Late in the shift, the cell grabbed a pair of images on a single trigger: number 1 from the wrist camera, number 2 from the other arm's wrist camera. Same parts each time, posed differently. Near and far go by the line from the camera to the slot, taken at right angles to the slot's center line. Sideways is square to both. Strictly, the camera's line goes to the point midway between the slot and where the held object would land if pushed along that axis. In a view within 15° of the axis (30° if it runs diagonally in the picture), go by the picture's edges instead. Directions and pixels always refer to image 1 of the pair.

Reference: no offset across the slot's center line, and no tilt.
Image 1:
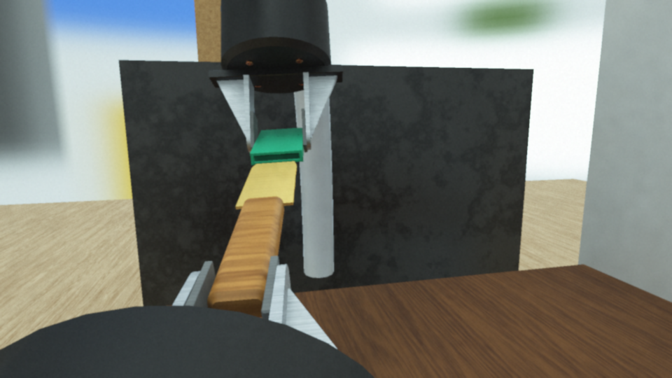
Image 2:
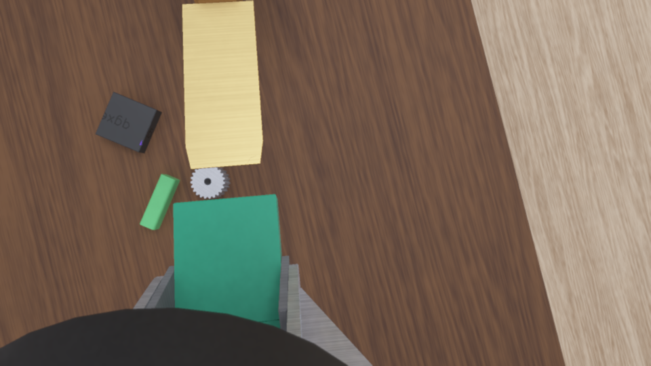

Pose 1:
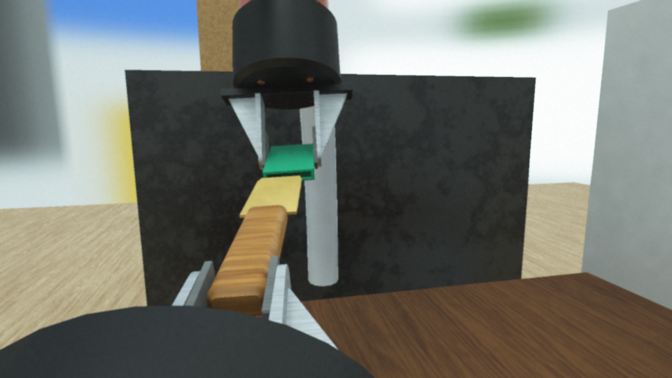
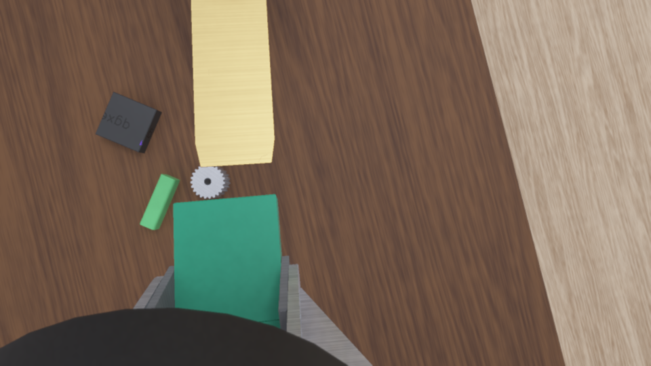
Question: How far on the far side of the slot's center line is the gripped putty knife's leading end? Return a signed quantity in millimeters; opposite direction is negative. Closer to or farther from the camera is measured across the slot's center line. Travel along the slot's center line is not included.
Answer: -2.1
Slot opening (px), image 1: (288, 175)

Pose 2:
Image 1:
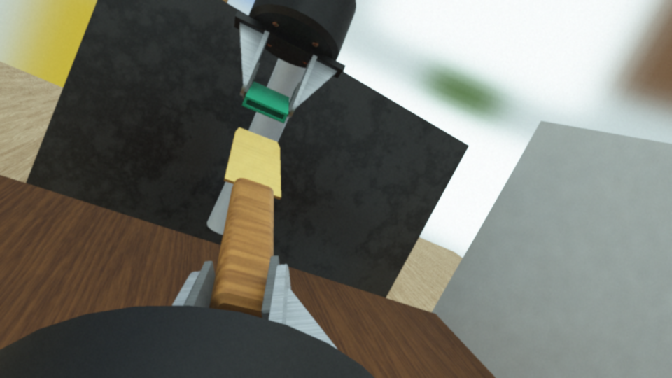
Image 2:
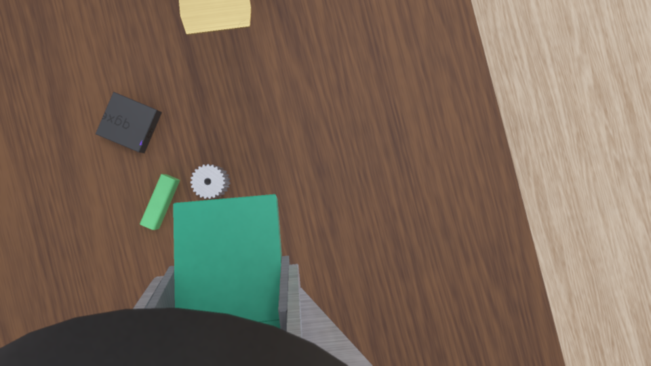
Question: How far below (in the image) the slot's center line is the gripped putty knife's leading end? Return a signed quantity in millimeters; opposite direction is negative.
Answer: 0.4
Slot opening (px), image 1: (265, 109)

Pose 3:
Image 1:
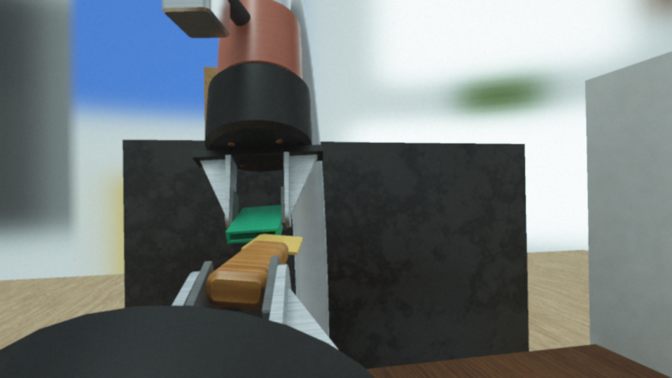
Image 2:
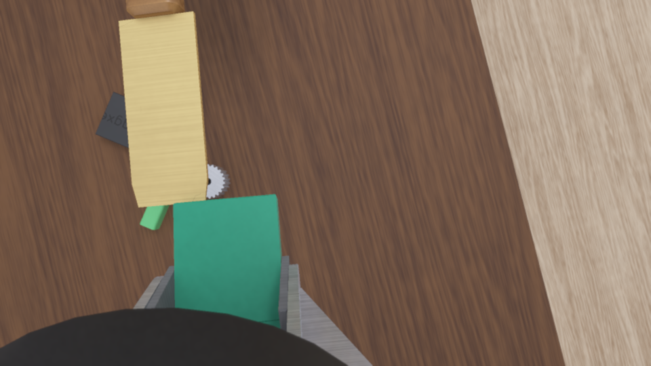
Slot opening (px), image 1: (252, 235)

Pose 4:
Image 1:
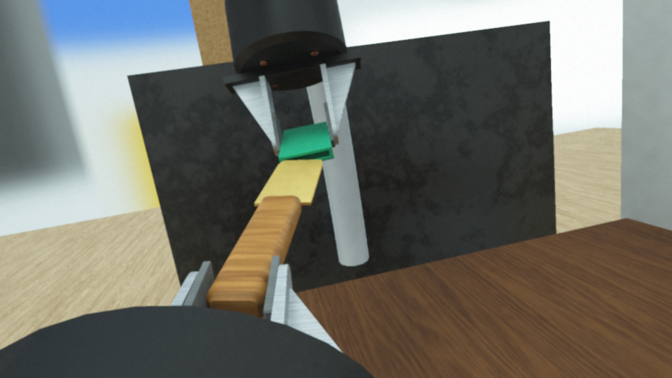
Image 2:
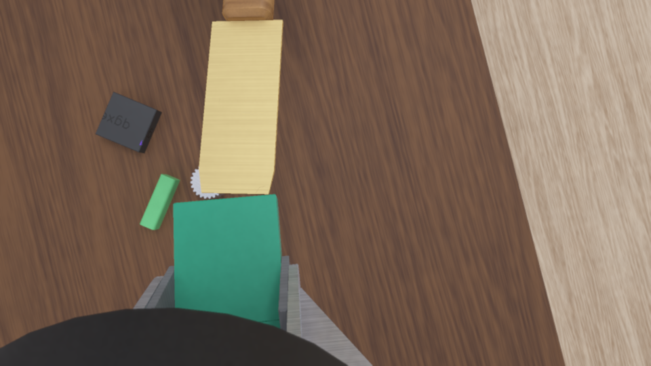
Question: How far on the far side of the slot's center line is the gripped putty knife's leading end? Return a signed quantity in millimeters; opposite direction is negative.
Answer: 0.8
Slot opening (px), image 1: (306, 158)

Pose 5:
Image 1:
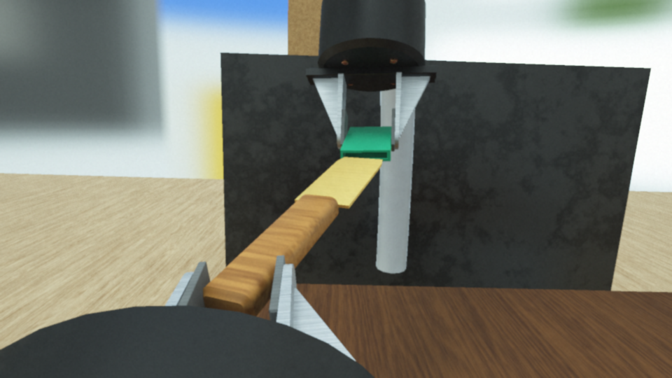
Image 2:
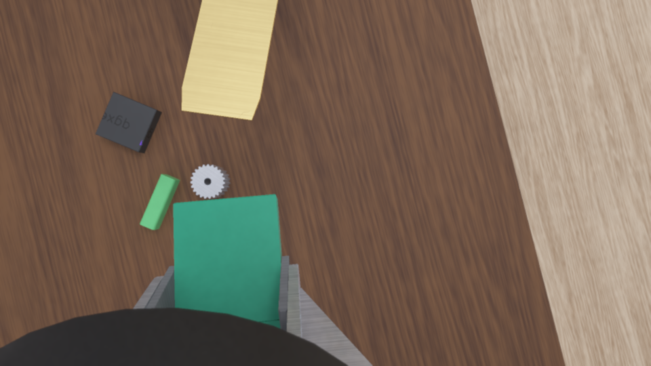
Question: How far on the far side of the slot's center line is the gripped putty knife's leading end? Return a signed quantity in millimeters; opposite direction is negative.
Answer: -6.9
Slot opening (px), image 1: (365, 155)
